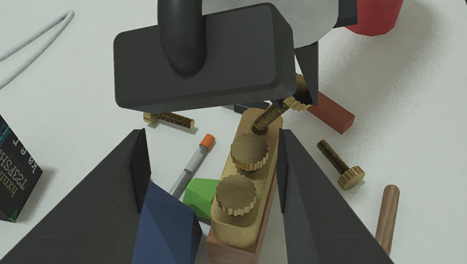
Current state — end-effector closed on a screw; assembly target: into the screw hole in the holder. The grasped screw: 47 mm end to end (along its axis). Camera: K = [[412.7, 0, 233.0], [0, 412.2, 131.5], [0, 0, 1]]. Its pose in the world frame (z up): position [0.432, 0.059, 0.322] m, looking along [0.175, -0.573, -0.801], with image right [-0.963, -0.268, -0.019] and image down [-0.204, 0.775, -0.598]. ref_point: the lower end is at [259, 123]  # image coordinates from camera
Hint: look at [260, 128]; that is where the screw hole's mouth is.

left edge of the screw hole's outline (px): [252, 127]
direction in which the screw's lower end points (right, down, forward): [-0.51, 0.45, 0.73]
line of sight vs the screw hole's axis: 37.3°
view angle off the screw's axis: 46.2°
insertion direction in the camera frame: [0.02, 0.60, 0.80]
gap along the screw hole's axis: 3.9 mm
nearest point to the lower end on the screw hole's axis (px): [260, 124]
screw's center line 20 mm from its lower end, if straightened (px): [260, 105]
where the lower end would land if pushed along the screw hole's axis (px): [259, 127]
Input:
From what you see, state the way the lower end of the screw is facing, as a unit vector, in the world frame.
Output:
[0.53, 0.06, -0.85]
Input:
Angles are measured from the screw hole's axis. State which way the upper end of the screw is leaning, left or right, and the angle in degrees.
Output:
Right, 32.0 degrees
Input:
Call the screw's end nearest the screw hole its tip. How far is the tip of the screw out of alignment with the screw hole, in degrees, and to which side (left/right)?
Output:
32.0 degrees, left
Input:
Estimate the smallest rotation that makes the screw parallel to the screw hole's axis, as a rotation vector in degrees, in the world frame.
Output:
[-4, 32, 0]
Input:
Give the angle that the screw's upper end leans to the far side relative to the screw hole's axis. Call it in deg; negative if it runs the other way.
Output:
-2.5
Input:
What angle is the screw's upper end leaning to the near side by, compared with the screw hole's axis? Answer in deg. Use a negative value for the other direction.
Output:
2.5
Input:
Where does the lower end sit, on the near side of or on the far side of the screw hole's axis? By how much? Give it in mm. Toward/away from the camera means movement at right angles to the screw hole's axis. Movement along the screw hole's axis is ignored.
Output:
far side, 0.8 mm
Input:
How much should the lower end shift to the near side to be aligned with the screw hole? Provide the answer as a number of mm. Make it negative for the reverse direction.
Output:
0.8
